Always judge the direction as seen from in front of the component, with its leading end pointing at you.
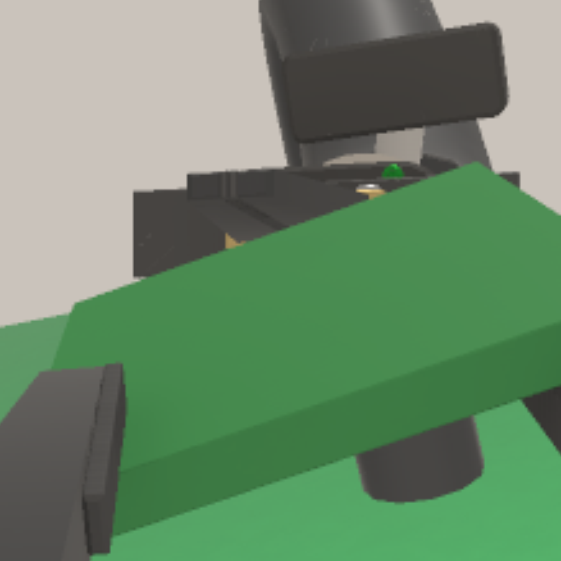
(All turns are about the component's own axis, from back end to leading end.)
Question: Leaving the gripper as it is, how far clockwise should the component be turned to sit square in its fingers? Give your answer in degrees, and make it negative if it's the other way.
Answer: -15
